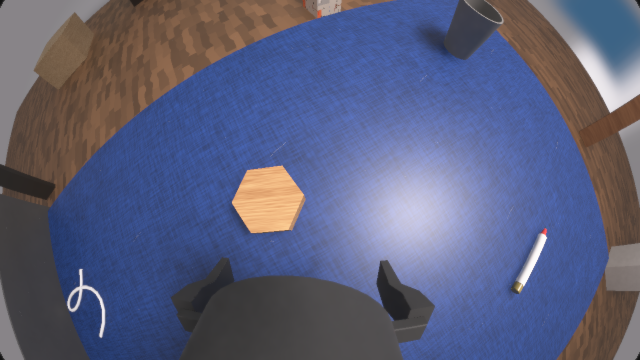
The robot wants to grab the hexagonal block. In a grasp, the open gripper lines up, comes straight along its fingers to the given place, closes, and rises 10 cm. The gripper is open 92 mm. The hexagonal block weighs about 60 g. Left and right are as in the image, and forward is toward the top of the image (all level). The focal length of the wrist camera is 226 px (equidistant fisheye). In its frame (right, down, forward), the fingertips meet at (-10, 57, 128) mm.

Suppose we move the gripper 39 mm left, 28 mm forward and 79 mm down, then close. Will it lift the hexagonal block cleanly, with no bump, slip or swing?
No

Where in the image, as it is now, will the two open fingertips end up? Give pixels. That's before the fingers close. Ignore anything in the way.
(226, 227) and (316, 230)
